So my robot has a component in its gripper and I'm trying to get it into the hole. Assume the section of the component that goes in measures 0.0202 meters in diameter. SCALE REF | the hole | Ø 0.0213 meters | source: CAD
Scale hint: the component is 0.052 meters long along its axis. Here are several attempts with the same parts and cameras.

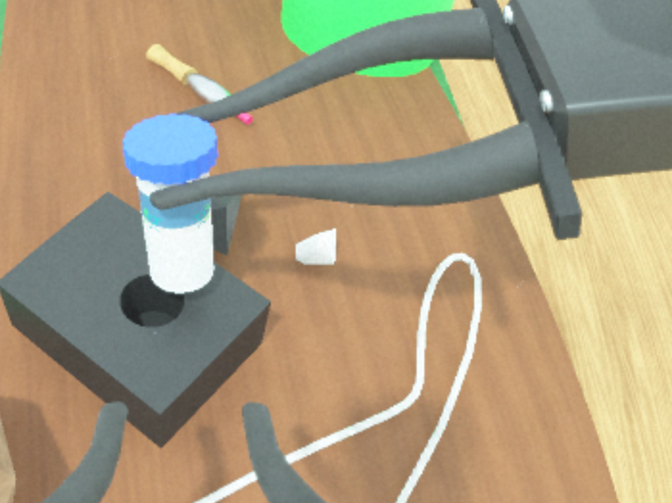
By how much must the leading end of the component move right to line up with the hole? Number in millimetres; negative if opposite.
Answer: -10

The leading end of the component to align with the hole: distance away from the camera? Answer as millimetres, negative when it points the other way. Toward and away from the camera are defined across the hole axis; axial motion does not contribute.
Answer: -5

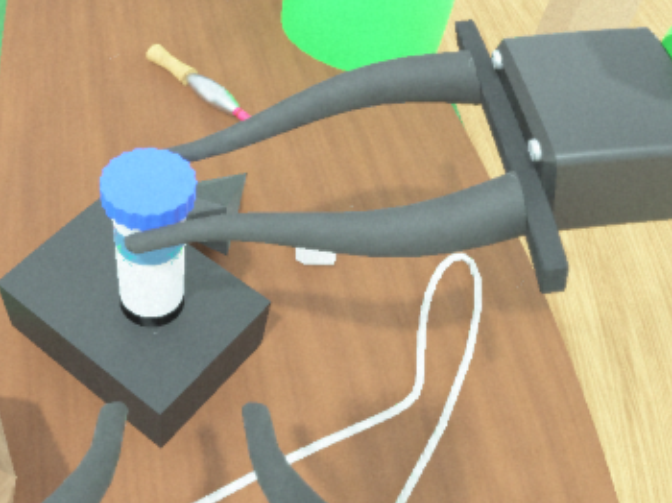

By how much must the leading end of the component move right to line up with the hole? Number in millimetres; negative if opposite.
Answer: 0

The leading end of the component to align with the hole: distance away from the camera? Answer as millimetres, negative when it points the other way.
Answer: 0

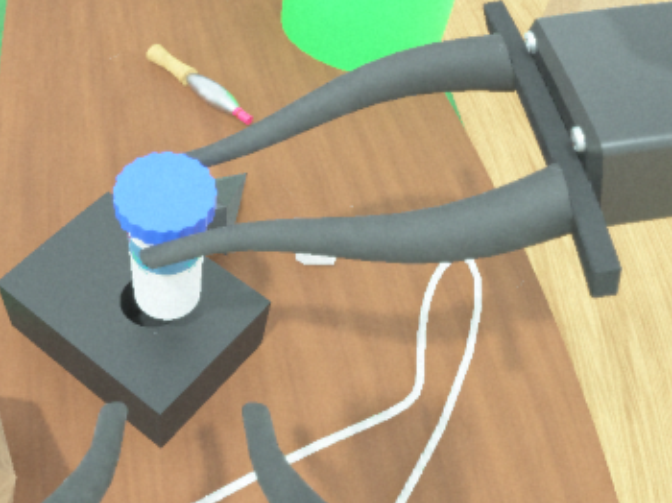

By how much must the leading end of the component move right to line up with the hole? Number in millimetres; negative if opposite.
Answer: -5

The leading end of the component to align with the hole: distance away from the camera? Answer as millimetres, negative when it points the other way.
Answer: 5
